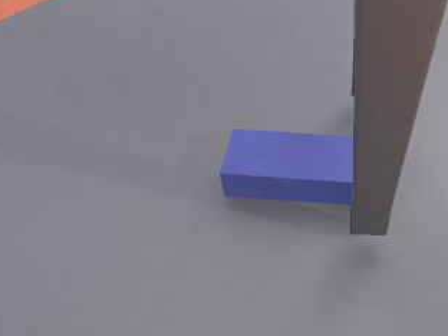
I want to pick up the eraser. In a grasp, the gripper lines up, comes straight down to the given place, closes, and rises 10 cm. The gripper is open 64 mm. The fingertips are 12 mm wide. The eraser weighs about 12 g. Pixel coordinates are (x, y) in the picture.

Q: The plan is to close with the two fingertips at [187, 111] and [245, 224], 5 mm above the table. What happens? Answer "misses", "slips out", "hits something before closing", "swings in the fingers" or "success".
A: slips out
